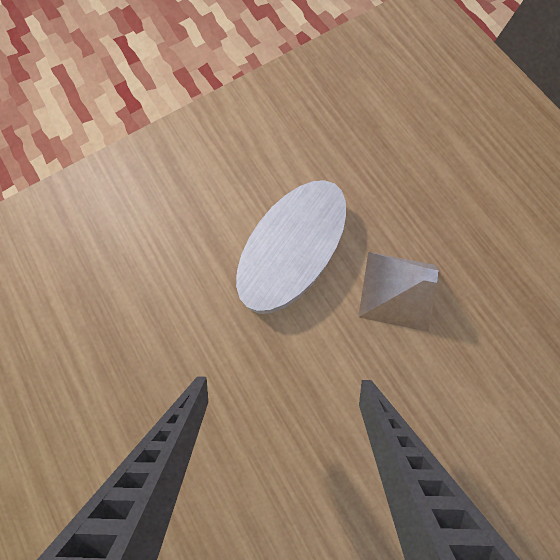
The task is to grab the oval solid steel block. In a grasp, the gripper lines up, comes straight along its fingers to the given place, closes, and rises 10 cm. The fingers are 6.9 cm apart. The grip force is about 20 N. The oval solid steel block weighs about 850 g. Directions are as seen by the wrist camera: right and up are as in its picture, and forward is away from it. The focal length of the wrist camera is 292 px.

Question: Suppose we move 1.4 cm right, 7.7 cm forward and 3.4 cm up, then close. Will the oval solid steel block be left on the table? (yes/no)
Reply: yes
